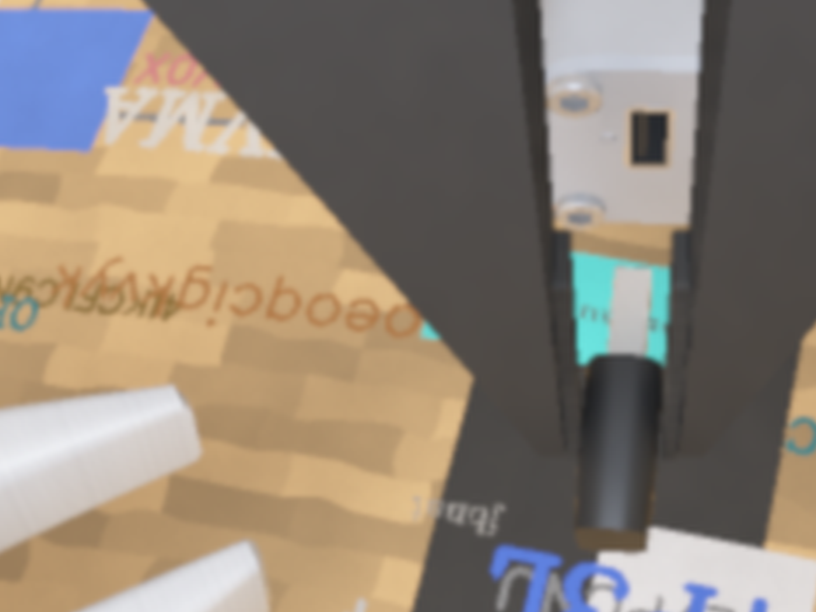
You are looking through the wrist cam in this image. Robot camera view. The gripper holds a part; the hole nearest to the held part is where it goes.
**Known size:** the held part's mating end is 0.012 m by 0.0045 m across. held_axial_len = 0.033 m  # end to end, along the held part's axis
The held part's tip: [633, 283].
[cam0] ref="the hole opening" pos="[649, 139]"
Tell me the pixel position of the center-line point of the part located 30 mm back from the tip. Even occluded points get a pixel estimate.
[614, 516]
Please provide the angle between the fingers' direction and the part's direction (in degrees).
102.4 degrees
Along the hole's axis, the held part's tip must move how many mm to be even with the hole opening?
20.3 mm
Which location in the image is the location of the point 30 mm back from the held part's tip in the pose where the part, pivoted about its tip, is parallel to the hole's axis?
[630, 505]
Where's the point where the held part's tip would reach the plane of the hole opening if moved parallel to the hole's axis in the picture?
[635, 154]
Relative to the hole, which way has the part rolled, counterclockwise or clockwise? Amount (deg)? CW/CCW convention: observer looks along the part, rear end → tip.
0.0 degrees
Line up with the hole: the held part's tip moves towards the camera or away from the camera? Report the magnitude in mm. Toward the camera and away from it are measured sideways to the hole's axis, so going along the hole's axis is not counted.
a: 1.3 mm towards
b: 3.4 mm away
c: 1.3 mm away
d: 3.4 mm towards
d
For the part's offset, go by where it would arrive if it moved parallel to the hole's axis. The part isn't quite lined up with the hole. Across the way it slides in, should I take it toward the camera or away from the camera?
toward
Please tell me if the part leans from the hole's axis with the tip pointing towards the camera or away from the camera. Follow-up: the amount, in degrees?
towards, 9.9 degrees
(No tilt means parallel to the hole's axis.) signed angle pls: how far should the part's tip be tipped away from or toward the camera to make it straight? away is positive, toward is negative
+9.9°
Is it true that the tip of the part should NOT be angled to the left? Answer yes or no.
no
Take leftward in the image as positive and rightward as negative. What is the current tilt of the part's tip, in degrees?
-3.7°
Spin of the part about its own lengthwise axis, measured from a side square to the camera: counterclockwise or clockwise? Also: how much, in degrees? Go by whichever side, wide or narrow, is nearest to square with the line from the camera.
counterclockwise, 1.7 degrees
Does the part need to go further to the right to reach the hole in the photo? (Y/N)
Y
